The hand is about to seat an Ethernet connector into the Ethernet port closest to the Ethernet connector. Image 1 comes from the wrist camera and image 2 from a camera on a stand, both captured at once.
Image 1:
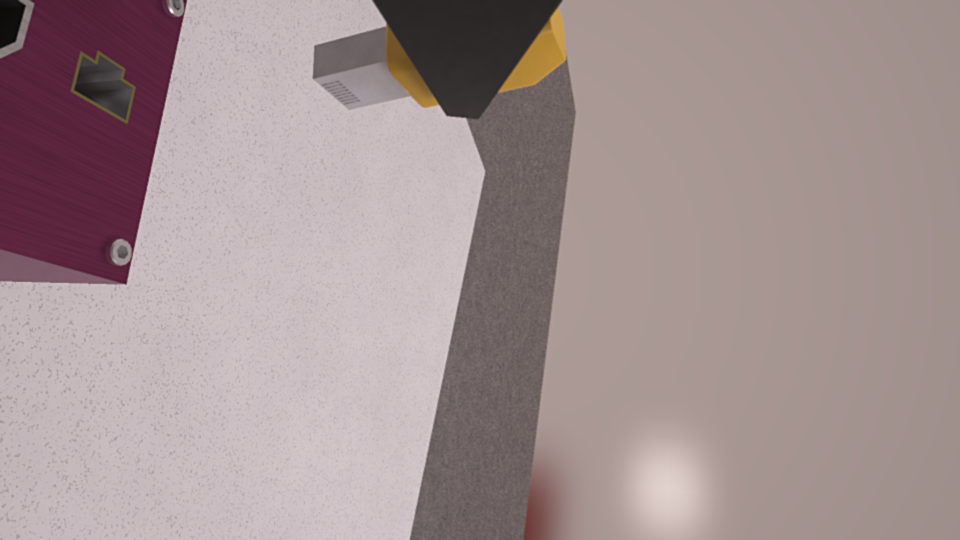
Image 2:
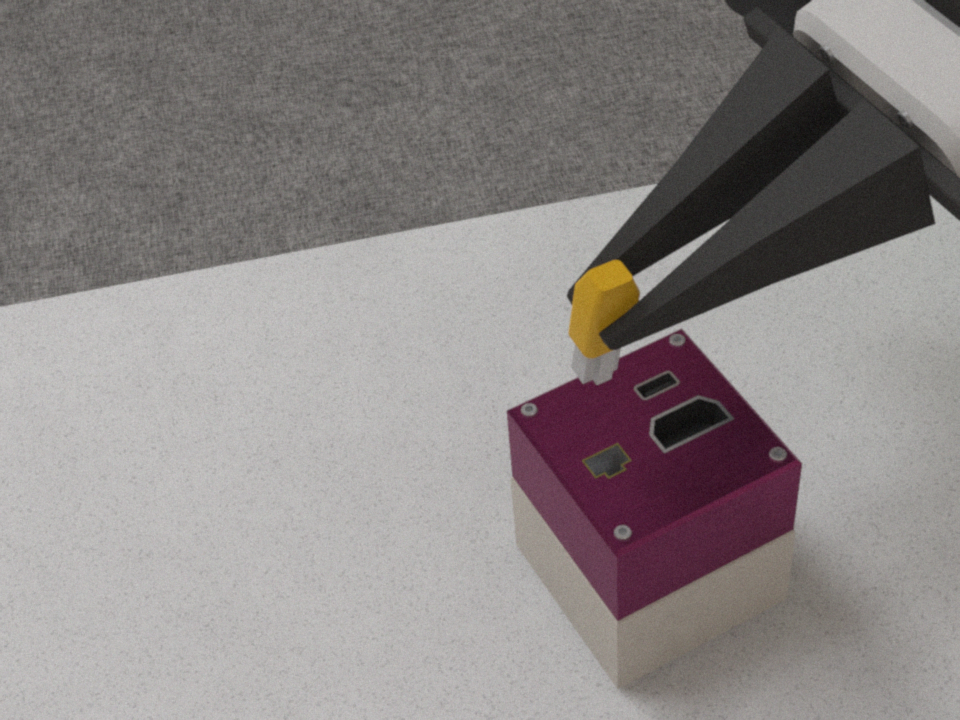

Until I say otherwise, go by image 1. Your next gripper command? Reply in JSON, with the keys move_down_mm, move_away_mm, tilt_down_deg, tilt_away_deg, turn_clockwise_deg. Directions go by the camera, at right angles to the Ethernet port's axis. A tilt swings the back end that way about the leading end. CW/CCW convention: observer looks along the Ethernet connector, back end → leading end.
{"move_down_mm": -1.6, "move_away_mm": -4.2, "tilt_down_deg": 8, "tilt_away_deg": 0, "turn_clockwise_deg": 0}
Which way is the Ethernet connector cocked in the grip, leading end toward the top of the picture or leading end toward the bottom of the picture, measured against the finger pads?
Down
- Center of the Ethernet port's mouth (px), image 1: [104, 89]
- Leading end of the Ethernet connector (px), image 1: [331, 79]
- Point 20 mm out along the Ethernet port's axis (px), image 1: [189, 81]
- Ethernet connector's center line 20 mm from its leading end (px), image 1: [432, 54]
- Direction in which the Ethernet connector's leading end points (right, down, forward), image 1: [-0.94, 0.11, 0.33]
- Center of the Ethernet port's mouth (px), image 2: [606, 460]
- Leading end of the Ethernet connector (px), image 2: [594, 369]
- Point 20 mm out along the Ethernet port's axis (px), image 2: [606, 420]
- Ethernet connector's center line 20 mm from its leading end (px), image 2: [601, 326]
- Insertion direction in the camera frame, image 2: [0.07, 0.66, 0.75]
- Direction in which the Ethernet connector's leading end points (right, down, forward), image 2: [-0.05, 0.61, 0.79]
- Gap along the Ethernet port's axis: 47.2 mm
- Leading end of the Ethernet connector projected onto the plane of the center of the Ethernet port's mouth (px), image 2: [596, 468]
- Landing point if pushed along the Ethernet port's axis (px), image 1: [123, 95]
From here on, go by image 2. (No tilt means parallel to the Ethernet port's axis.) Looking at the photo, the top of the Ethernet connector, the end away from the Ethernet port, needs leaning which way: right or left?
left
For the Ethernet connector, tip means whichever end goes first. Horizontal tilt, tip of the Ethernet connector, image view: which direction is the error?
Left
